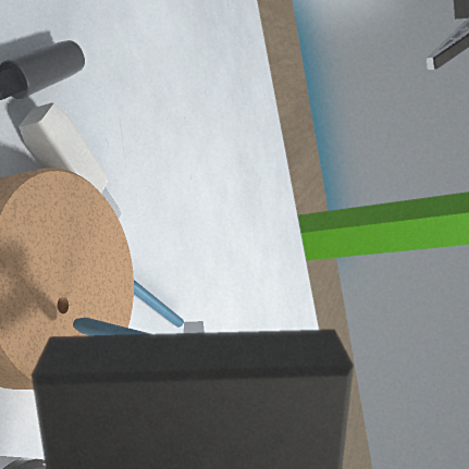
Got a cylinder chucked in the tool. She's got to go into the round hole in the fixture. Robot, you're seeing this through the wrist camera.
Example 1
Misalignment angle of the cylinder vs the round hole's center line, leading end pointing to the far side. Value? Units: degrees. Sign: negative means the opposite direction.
-2
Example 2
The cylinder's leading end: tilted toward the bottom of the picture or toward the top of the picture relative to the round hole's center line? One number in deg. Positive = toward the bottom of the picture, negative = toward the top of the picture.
-15
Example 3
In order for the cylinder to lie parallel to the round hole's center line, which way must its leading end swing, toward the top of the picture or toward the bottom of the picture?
Down
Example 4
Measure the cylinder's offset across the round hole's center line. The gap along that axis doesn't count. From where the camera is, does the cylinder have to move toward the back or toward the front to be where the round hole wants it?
back
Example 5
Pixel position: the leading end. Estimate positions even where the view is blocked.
[76, 323]
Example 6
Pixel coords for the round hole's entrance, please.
[63, 305]
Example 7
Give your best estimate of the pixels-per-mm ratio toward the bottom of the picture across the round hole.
3.1
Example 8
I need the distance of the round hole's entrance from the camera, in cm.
17.6 cm
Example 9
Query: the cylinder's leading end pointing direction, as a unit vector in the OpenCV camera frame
[-0.91, -0.16, 0.39]
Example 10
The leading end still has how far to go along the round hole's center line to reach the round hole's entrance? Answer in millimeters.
6.4 mm
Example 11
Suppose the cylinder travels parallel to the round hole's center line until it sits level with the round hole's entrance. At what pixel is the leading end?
[60, 324]
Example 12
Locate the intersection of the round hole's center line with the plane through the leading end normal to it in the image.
[79, 304]
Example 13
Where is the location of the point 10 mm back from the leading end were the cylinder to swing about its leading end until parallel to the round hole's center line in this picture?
[102, 321]
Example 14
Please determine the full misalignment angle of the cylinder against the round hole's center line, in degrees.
15
